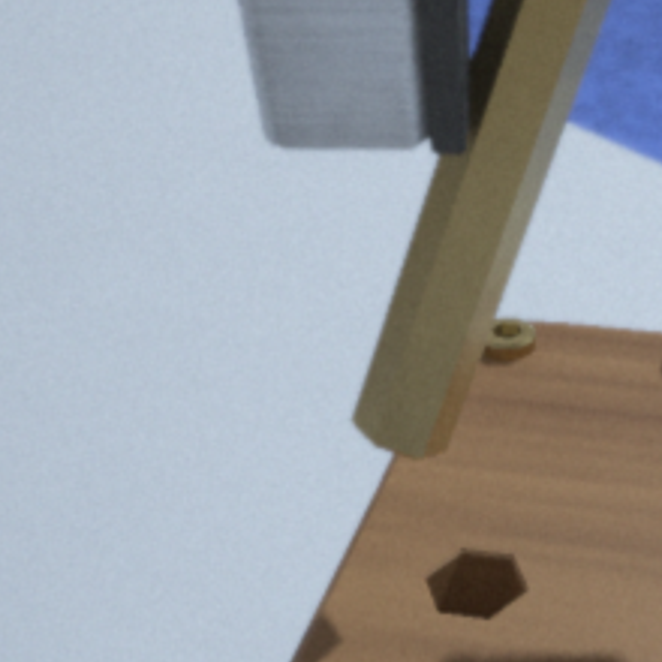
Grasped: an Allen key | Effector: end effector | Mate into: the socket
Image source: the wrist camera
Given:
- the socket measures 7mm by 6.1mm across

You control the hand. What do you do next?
Swing the Allen key's top 23.8 degrees left and 15.8 degrees toward the camera, pivoting on its tip. Roll it 13.5 degrees clockwise, as seen from its top. Move the Allen key 4.1 mm right and 1.3 mm toward the camera. Then guide it straight in.
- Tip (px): (397, 441)
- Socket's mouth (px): (474, 582)
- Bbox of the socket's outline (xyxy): [426, 551, 523, 616]
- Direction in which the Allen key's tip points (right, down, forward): [-0.35, 0.86, 0.37]
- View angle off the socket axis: 47.7 degrees
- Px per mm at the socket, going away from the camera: 10.1
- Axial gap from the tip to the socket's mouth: 11.2 mm
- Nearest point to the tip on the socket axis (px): (464, 448)
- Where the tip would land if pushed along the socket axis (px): (412, 575)
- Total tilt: 28.3 degrees
